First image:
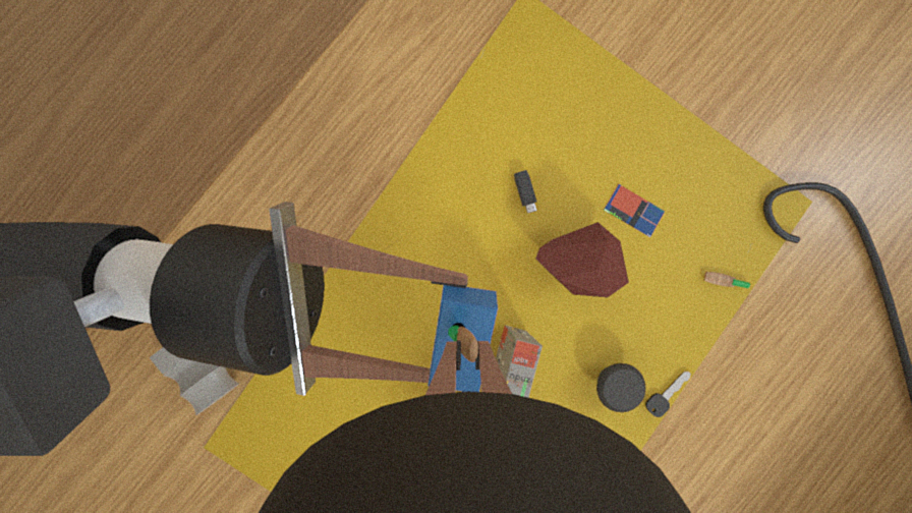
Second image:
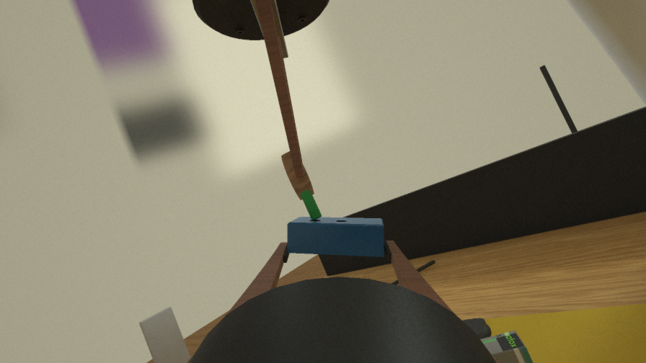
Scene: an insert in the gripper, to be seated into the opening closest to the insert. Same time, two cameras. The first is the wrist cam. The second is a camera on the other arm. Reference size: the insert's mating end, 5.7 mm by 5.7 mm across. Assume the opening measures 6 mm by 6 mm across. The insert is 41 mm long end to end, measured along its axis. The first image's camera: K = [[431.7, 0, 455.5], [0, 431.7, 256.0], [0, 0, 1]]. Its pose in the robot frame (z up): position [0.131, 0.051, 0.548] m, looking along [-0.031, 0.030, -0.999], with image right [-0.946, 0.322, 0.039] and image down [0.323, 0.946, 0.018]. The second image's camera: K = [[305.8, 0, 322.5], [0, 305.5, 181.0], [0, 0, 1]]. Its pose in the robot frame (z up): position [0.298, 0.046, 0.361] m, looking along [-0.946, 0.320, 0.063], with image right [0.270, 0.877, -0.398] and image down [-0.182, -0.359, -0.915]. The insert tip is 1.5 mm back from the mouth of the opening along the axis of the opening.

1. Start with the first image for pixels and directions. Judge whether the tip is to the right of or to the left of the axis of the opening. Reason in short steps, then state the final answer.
Tip at (454, 332), opening at (458, 328)
Gap along the axis ≈ 1.5 mm
Pushed straight in, it lands at (454, 330)
Its miss has a component of 4.0 px to the left
Scale that way ≈ 2.21 px/mm
Offset = 4.0 / 2.21 = 1.8 mm
Final answer: Left
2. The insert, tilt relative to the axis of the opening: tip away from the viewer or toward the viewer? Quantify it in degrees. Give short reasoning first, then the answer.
Tip at (454, 332)
30 mm back along its center line: (467, 344)
If it were straight, that would be at (451, 376)
The difference has a component of 26.9 px toward the viewer
At about 2.1 px/mm, that's 26.9 / 2.1 = 12.8 mm
Its back end leans asin(12.8 / 30) = 25° that way, so its tip points away from the viewer
Final answer: Away, 25°
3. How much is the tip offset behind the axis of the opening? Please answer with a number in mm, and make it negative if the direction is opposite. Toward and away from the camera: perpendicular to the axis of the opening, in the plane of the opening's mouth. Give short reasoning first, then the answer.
The first image: tip at (454, 332), opening at (458, 328)
The second image: tip at (317, 218), opening at (315, 220)
Let g be the gap along the axis, d the offset away from the first image's camera, and s the offset to the right in the first image
s ≈ -1.8 mm
In the first image it looks 1.8 mm out along the axis: 0.56 g + 0.83 d + 0.01 s = 1.8
In the second image it looks 1.2 mm out along the axis: 0.99 g - 0.01 d + 0.14 s = 1.2
Solving: g = 1.5 mm, d = 1.2 mm
Final answer: +1.2
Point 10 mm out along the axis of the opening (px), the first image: (457, 341)
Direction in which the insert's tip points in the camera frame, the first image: [-0.18, 0.01, 0.98]
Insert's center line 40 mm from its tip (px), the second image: (288, 154)
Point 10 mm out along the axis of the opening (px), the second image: (315, 202)
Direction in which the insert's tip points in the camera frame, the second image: [0.41, 0.89, -0.20]
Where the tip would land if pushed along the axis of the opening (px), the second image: (317, 221)
